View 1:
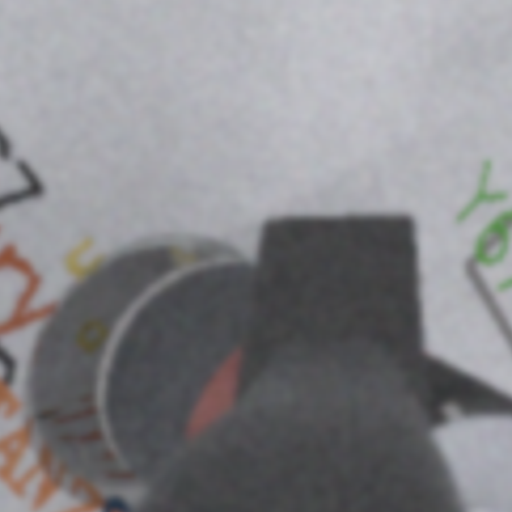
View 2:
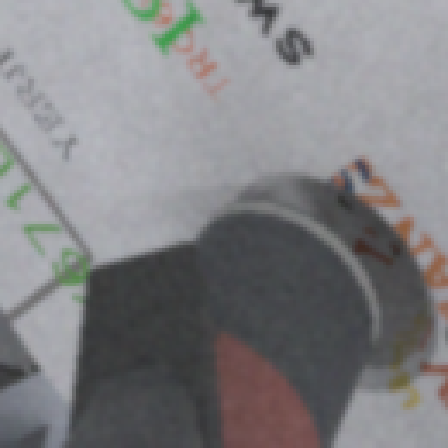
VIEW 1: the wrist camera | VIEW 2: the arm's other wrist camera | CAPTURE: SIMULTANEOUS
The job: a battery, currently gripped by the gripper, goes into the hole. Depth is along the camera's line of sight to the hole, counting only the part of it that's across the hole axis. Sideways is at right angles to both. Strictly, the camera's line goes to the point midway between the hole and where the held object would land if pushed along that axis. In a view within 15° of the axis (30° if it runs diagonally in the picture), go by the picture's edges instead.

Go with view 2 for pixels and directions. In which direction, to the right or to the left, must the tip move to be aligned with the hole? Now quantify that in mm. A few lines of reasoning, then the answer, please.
Tip at (286, 284), hole at (327, 281)
Gap along the axis ≈ 2.5 mm
Pushed straight in, it lands at (295, 272)
Its miss has a component of 31.4 px to the left
Scale that way ≈ 8.14 px/mm
Offset = 31.4 / 8.14 = 3.9 mm
So: 3.9 mm right
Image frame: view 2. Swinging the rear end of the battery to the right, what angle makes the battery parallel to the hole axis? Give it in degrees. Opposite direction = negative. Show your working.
Tip at (286, 284)
20 mm back along its center line: (227, 399)
If it were straight, that would be at (207, 386)
The difference has a component of 23.6 px to the right
At about 9.08 px/mm, that's 23.6 / 9.08 = 2.6 mm
Its rear end leans asin(2.6 / 20) = 7° that way, so its tip points to the left
So: -7
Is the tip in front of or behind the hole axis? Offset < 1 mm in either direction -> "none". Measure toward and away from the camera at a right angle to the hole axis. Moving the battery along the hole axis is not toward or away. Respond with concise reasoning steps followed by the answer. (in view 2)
View 2: tip at (286, 284), hole at (327, 281)
View 1: tip at (211, 375), hole at (159, 374)
Let g be the gap along the axis, d the offset away from view 2's camera, and s the offset to the right in view 2
s ≈ -3.9 mm
In view 2 it looks 3.8 mm out along the axis: 0.73 g + 0.68 d + 0.01 s = 3.8
In view 1 it looks -2.9 mm across the axis (down is positive): -1.0 d - 0.02 s = -2.9
Solving: g = 2.5 mm, d = 3.0 mm
So: behind
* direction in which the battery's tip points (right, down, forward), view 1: [-0.50, -0.19, 0.85]
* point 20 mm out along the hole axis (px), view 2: (252, 384)
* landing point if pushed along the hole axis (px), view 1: (199, 367)
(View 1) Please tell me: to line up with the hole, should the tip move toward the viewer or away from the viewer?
toward
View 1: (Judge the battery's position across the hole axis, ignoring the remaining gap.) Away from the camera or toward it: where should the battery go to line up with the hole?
Toward it
